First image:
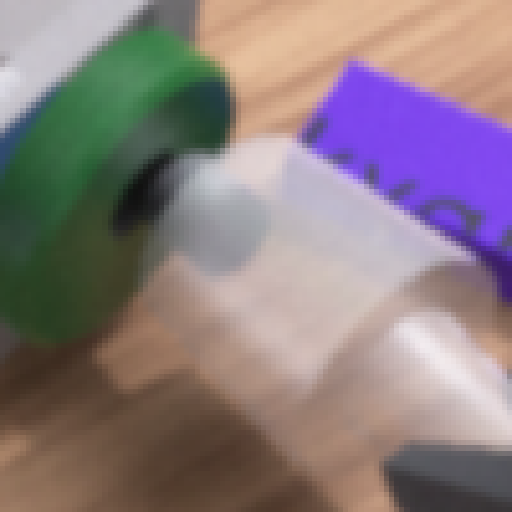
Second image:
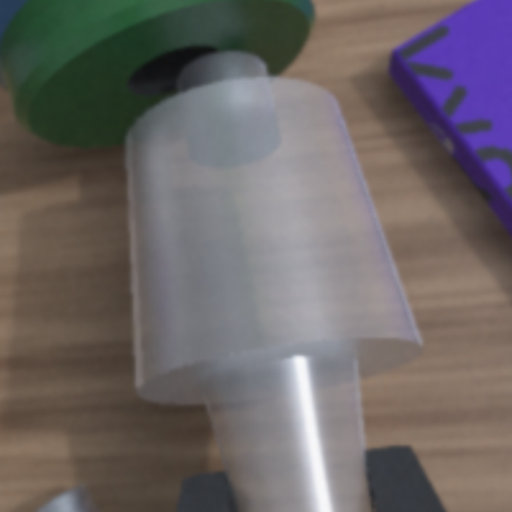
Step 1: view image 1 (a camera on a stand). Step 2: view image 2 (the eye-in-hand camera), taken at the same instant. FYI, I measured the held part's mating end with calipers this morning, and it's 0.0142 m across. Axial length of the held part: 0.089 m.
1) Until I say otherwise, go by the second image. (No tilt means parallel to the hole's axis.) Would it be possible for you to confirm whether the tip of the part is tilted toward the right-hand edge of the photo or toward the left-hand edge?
It is tilted toward the right-hand edge.

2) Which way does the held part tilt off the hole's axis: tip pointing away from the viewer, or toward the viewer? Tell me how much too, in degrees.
7 deg away

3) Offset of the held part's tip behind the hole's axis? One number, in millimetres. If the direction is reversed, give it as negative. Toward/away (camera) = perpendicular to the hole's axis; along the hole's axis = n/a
4

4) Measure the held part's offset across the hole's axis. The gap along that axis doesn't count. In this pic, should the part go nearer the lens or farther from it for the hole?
Nearer
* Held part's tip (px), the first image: (177, 190)
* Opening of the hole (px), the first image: (142, 193)
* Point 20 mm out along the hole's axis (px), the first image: (248, 266)
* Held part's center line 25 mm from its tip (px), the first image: (290, 283)
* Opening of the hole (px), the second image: (174, 71)
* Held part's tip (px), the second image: (221, 73)
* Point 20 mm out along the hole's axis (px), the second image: (218, 187)
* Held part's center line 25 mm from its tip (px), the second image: (249, 220)
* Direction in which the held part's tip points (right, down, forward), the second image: [-0.12, -0.88, 0.46]
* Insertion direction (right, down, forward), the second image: [-0.31, -0.87, 0.37]
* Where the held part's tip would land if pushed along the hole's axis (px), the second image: (217, 65)
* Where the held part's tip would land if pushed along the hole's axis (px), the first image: (169, 185)

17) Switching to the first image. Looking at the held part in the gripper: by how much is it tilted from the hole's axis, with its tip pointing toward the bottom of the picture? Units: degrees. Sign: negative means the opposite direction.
-5

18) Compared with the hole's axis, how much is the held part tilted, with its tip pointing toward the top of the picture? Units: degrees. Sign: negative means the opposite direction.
5
